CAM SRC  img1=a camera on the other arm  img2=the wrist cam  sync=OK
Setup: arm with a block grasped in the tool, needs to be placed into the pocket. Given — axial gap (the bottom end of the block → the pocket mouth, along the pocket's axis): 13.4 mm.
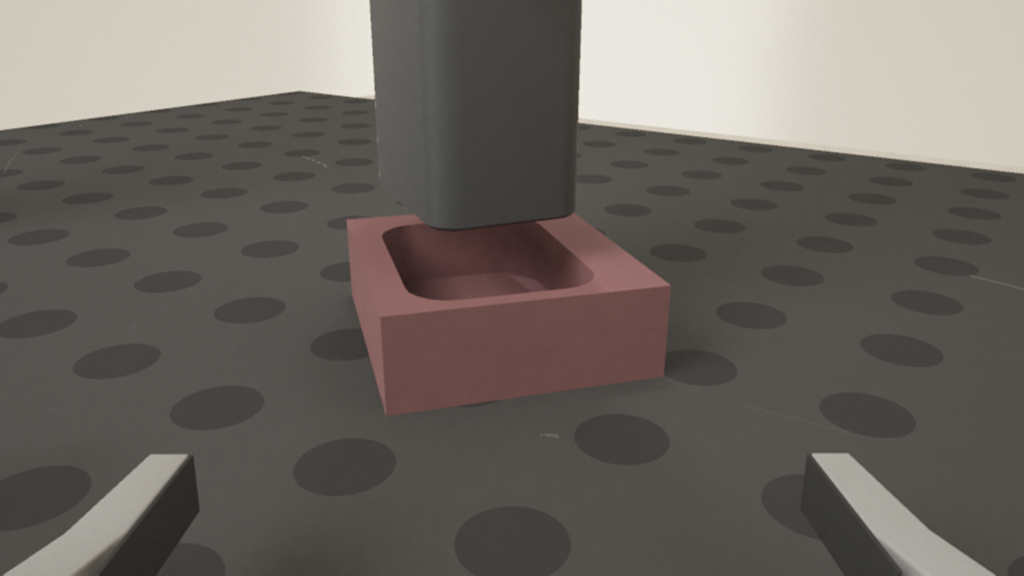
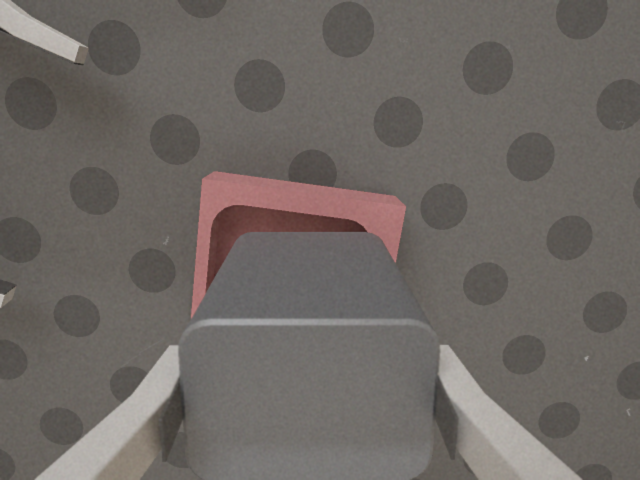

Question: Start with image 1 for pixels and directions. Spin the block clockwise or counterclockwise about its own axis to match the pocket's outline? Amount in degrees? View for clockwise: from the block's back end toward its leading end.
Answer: clockwise, 7.6 deg
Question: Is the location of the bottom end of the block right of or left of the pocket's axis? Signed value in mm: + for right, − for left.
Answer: -2
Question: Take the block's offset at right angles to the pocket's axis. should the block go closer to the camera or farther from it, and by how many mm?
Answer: closer to the camera, 9 mm
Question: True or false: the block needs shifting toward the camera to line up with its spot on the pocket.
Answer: True
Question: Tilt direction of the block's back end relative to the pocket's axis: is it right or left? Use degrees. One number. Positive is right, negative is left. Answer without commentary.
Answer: 0.0
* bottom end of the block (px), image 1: (472, 198)
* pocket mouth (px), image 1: (480, 252)
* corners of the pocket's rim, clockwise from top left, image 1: (377, 227), (529, 215), (607, 284), (412, 304)
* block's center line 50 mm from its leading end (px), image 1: (469, 13)
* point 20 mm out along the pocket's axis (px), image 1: (479, 183)
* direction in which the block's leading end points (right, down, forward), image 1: [-0.01, 0.93, 0.36]
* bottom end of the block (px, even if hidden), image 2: (309, 284)
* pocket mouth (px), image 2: (287, 270)
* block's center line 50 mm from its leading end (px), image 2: (309, 342)
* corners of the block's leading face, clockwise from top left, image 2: (235, 233), (383, 234), (379, 331), (238, 331)
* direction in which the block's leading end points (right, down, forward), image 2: [-0.02, -0.25, 0.97]
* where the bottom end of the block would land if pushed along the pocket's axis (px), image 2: (309, 273)
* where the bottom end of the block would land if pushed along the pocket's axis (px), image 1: (473, 243)
